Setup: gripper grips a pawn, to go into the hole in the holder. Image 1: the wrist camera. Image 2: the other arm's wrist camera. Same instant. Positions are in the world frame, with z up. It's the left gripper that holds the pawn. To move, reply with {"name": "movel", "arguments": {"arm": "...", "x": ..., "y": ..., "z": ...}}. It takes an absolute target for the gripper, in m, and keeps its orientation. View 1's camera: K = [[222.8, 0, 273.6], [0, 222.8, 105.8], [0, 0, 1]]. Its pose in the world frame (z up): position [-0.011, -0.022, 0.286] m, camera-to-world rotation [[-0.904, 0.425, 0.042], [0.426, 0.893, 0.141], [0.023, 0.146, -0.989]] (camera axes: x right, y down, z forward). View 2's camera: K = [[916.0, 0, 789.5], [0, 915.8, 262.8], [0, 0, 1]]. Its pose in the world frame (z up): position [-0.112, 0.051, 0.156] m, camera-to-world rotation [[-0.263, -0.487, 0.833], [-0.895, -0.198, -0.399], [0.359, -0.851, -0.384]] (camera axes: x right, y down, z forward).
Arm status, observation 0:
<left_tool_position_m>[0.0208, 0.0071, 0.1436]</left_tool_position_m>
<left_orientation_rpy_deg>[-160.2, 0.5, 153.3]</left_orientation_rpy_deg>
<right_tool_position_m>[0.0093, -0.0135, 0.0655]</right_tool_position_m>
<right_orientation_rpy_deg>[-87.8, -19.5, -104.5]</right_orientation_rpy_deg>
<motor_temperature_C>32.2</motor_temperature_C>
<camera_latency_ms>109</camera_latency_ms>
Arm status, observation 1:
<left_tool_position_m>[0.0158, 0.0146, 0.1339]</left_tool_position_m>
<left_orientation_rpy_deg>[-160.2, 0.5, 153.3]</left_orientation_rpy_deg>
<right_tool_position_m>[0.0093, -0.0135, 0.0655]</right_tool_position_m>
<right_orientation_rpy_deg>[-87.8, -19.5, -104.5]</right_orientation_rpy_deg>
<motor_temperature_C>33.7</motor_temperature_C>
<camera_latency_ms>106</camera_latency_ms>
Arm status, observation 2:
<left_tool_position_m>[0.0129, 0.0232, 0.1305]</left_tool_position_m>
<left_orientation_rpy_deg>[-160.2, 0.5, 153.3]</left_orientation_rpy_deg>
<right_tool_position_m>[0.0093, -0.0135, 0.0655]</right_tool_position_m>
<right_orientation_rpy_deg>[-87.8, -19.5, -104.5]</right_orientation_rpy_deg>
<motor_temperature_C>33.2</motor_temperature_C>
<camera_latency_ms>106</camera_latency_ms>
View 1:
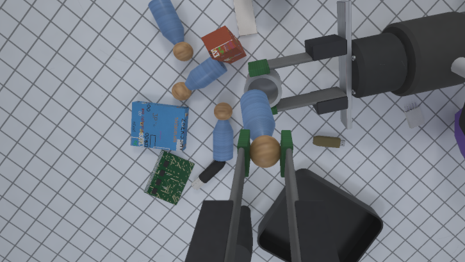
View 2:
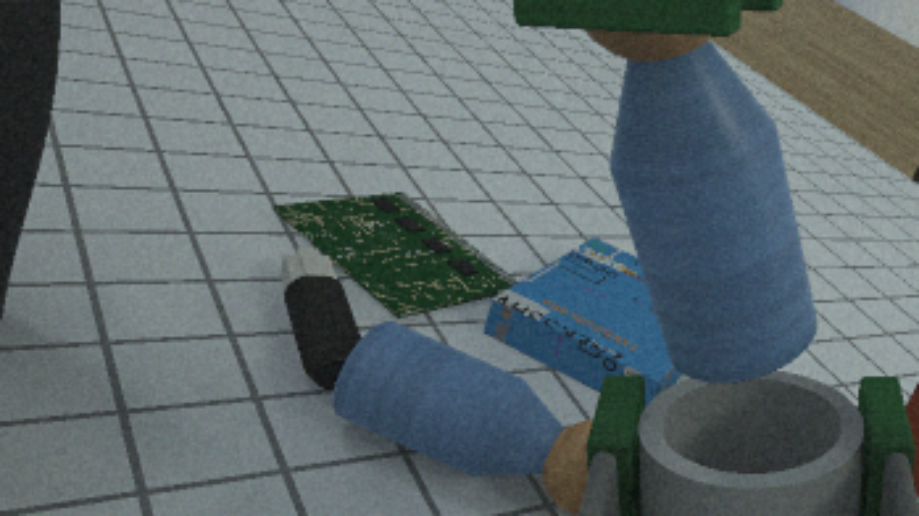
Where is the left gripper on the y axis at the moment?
0.0232 m

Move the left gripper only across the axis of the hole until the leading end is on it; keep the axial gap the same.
{"name": "movel", "arguments": {"arm": "left", "x": 0.0044, "y": 0.0240, "z": 0.1315}}

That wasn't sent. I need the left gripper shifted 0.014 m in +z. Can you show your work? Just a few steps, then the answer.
Now at [0.0129, 0.0232, 0.1305]
Move by [0.0000, 0.0000, 0.0140]
x: 0.0129 + 0.0000 = 0.0129
y: 0.0232 + 0.0000 = 0.0232
z: 0.1305 + 0.0140 = 0.1445
Answer: {"name": "movel", "arguments": {"arm": "left", "x": 0.0129, "y": 0.0232, "z": 0.1445}}
